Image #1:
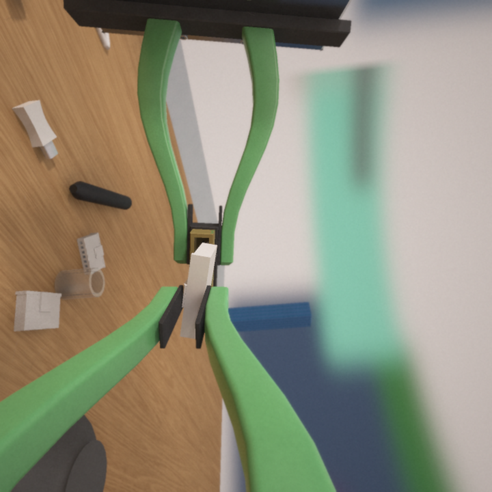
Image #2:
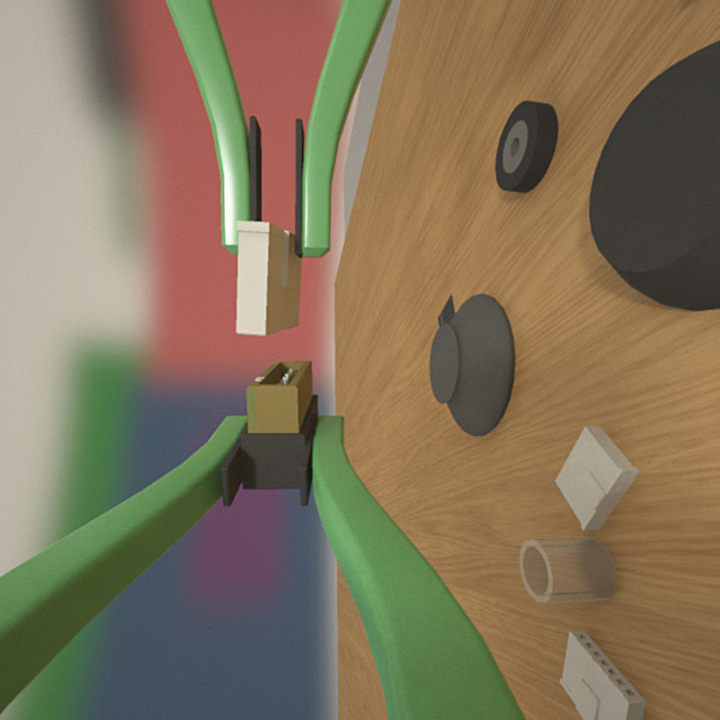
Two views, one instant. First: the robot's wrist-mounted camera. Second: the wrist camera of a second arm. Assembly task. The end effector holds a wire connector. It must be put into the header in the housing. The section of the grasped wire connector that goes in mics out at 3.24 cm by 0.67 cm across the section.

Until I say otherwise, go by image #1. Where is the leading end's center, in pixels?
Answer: [204, 277]

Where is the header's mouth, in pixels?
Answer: [201, 270]

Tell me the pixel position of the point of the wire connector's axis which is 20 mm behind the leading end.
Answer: [196, 293]

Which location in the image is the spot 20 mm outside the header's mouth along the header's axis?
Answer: [196, 283]

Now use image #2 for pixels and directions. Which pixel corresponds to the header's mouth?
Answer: [284, 371]

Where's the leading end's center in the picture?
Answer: [271, 329]

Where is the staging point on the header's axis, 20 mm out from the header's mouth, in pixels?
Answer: [281, 295]

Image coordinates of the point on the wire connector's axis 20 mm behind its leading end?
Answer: [274, 251]

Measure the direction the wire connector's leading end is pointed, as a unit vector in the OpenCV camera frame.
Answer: [-0.07, 0.99, 0.16]

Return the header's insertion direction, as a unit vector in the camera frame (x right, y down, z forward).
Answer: [0.00, 0.99, 0.16]

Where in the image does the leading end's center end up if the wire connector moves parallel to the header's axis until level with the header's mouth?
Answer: [273, 371]

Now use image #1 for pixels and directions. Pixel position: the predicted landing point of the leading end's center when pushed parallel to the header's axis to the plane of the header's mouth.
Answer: [206, 270]

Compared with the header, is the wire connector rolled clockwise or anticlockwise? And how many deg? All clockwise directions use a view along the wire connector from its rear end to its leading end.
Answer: clockwise, 6.7°

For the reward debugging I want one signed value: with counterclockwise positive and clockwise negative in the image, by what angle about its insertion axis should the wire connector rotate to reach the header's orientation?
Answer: 6.7°

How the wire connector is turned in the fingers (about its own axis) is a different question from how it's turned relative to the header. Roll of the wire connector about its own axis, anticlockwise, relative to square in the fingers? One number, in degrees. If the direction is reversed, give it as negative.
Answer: -9.2

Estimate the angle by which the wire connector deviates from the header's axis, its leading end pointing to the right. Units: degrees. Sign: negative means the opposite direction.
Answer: 3.9

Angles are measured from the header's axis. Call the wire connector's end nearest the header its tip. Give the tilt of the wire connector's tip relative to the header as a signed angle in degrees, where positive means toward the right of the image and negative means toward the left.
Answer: +3.9°

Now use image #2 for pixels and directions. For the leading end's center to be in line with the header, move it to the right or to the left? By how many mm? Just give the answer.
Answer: right, 3 mm
